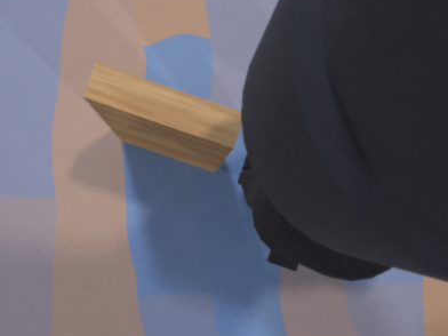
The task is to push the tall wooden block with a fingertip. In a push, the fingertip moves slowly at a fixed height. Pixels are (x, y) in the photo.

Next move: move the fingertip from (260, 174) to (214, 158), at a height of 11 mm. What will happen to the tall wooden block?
It slides along with almost no turn.
